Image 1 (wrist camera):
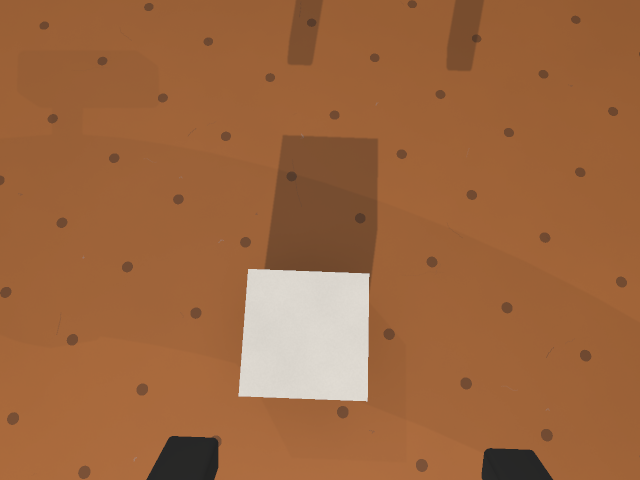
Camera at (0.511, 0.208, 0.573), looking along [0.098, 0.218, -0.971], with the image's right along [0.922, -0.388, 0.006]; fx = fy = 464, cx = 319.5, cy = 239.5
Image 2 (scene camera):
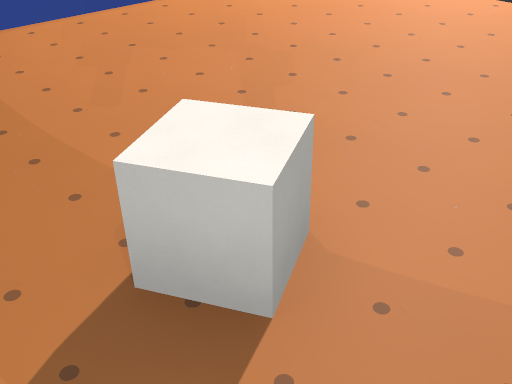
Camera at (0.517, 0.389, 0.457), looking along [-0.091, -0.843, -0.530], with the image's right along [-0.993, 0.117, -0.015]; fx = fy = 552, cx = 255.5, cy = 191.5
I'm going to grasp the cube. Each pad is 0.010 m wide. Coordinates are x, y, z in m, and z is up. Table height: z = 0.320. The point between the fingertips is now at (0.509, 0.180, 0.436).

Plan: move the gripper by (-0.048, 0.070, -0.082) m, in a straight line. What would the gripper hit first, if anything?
The cube
